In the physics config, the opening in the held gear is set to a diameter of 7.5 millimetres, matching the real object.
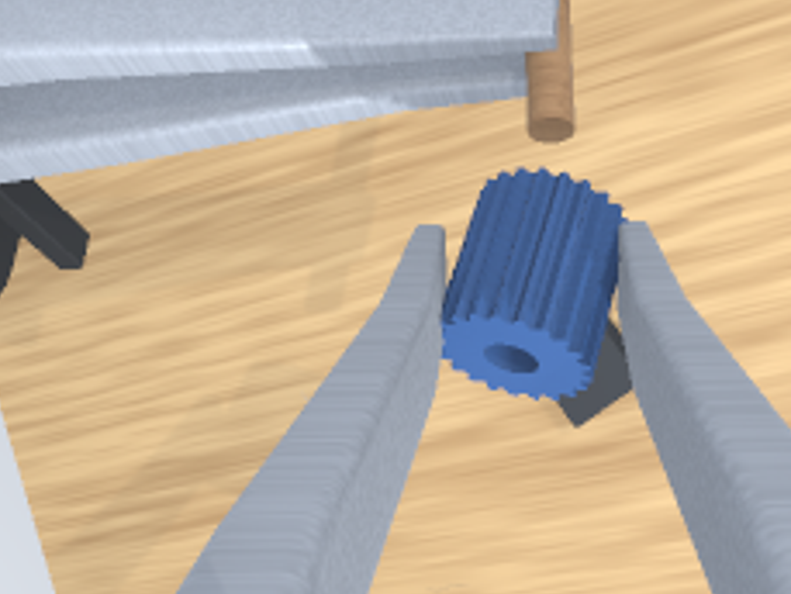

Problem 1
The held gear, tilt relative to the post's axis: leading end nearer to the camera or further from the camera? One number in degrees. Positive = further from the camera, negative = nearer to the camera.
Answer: 6

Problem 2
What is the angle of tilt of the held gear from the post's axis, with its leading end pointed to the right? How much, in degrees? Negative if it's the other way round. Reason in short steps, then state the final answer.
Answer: Leading end at [554, 215]
20 mm back along its center line: [517, 336]
If it were straight, that would be at [558, 346]
The difference has a component of 40.0 px to the left
At about 7.52 px/mm, that's 40.0 / 7.52 = 5.3 mm
Its back end leans asin(5.3 / 20) = 15° that way, so its leading end points to the right
Answer: 15

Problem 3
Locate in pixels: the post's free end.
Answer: [551, 130]

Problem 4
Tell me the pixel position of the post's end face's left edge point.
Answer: [527, 131]

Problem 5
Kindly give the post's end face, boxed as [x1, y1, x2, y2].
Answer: [527, 117, 575, 143]

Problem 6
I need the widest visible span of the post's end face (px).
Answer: 48

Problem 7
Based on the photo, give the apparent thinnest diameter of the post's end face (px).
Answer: 26

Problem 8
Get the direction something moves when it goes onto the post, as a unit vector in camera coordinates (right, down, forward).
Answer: [-0.01, -0.88, 0.47]

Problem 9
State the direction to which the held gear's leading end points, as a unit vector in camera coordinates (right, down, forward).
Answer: [0.26, -0.81, 0.53]

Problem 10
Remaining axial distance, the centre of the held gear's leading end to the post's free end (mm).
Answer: 15.2 mm

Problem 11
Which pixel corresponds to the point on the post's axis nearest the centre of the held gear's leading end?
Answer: [554, 221]

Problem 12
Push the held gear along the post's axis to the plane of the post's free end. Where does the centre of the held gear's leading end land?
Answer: [551, 124]

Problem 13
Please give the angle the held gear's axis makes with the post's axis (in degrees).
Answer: 16
